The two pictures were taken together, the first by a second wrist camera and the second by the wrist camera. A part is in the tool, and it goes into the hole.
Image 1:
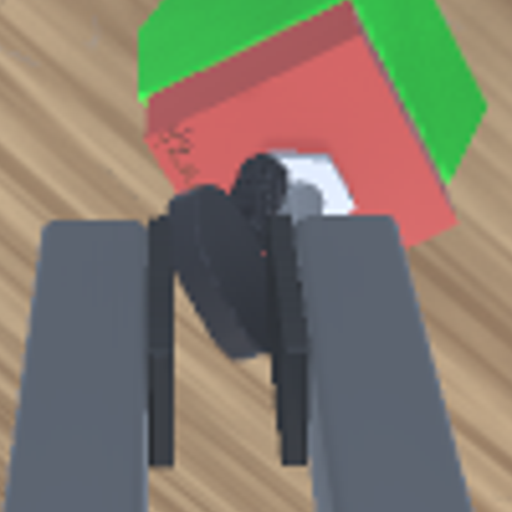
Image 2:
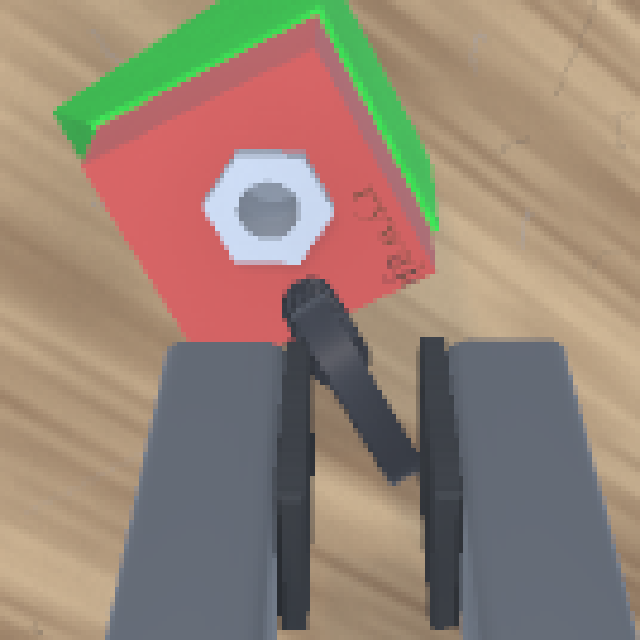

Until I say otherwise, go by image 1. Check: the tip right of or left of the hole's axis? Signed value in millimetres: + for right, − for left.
-3.1

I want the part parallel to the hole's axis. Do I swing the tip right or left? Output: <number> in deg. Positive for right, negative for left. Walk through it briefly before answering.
Tip at (265, 176)
20 mm back along its center line: (227, 271)
If it were straight, that would be at (276, 264)
The difference has a component of 49.2 px left
At about 9.92 px/mm, that's 49.2 / 9.92 = 5.0 mm
Its rear end leans asin(5.0 / 20) = 14° that way, so its tip points right
Final answer: -14

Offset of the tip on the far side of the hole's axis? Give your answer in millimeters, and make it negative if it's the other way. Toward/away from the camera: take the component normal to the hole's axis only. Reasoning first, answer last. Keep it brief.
Image 1: tip at (265, 176), hole at (296, 204)
Image 2: tip at (308, 303), hole at (268, 210)
Let g be the gap along the axis, d the offset away from image 1's camera, and s the offset to the right in image 1
s ≈ -3.1 mm
In image 1 it looks -3.8 mm out along the axis: 0.47 g + 0.88 d + 0.01 s = -3.8
In image 2 it looks 8.8 mm out along the axis: 0.39 g - 0.88 d + 0.25 s = 8.8
Solving: g = 6.8 mm, d = -7.9 mm
Final answer: -7.9
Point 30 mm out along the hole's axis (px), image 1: (318, 341)
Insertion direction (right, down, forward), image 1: [0.01, -0.27, 0.96]
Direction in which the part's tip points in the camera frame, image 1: [0.25, -0.31, 0.92]
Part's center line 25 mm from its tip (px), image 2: (370, 414)
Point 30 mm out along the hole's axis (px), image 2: (252, 347)
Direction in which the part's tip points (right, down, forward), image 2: [-0.24, -0.33, 0.91]
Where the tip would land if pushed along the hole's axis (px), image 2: (309, 274)
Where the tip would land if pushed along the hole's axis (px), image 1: (261, 149)
